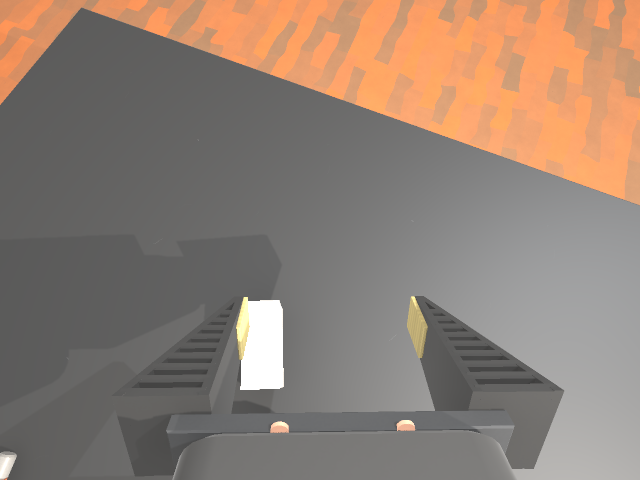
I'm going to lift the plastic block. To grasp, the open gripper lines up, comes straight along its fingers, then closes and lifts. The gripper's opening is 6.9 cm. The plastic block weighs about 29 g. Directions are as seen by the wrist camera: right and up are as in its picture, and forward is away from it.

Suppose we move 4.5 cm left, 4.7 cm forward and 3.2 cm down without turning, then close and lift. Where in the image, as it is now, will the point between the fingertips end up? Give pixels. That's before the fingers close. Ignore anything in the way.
(245, 354)

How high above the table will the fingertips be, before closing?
3.0 cm

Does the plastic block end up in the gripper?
Yes

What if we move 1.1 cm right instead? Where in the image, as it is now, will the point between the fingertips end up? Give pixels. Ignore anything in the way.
(353, 311)

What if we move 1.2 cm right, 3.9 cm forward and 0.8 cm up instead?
(349, 282)

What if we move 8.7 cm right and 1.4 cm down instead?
(531, 343)

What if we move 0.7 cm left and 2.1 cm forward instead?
(312, 303)
